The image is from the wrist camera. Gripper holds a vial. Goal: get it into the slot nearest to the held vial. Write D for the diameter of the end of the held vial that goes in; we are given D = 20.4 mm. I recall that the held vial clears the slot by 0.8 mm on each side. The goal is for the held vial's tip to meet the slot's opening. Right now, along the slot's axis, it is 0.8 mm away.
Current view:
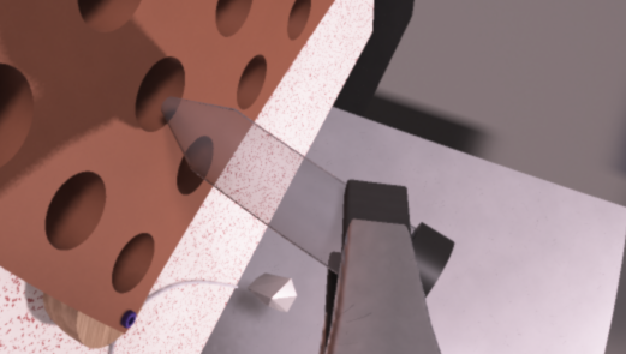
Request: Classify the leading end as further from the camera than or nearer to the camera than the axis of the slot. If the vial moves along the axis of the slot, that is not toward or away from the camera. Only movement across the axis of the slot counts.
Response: Further

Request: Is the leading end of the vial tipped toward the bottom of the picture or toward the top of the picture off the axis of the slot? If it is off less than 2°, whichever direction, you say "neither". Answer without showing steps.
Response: Up

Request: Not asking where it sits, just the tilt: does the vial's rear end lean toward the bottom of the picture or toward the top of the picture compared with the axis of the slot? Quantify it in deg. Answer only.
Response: Down, 12°

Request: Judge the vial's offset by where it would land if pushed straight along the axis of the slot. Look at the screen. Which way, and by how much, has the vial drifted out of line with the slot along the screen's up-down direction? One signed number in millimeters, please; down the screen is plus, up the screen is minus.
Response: +1.8 mm

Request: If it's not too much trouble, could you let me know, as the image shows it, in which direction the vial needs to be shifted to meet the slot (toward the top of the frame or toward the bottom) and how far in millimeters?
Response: Toward the top of the frame, 1.8 mm

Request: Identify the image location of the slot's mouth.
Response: x=161, y=94

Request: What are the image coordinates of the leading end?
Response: x=167, y=104

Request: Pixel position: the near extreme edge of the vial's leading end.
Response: x=163, y=102

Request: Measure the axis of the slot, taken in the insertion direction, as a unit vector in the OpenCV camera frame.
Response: [-0.93, -0.32, 0.21]

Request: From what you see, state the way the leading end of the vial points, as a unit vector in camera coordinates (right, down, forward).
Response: [-0.84, -0.51, 0.19]

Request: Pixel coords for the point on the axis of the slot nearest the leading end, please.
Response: x=163, y=95

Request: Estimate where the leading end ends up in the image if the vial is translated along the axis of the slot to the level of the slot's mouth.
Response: x=165, y=103

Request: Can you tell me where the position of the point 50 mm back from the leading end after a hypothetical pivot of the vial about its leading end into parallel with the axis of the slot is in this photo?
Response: x=327, y=170
